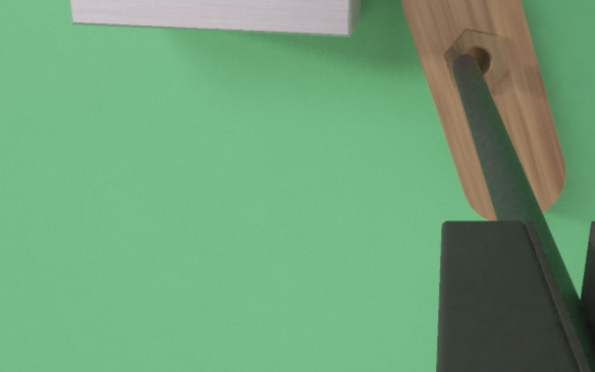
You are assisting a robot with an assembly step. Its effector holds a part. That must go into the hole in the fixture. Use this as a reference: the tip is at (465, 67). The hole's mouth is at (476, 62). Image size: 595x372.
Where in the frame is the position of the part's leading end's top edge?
(465, 54)

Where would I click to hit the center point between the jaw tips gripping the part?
(553, 292)

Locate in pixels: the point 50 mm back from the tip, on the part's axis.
(490, 137)

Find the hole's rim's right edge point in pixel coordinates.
(490, 62)

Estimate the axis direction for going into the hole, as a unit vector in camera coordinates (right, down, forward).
[-0.02, -0.40, 0.91]

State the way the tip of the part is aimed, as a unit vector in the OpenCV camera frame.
[-0.03, -0.49, 0.87]

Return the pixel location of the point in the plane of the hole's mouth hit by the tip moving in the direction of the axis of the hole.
(462, 62)

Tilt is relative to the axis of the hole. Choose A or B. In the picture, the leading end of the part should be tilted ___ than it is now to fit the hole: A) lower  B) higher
A
